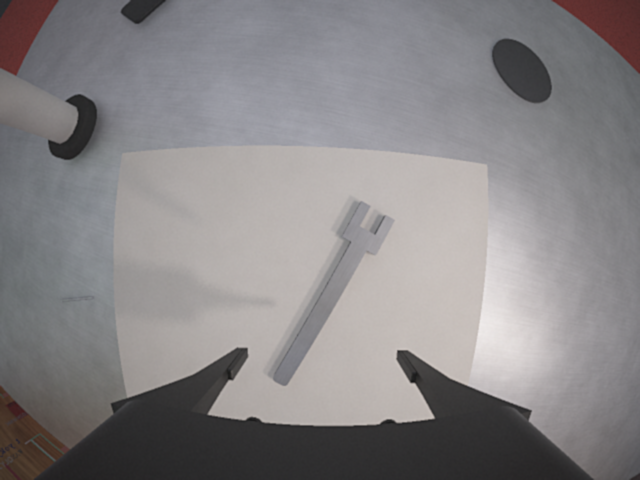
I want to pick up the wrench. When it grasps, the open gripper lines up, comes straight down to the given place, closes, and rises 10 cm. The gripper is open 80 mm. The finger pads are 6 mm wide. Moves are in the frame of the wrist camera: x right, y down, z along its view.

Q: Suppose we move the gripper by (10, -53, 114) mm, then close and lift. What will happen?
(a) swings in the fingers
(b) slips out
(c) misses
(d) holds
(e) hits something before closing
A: e

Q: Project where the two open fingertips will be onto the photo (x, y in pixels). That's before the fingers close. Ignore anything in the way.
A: (287, 248) and (376, 249)

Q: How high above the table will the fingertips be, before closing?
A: 7 mm
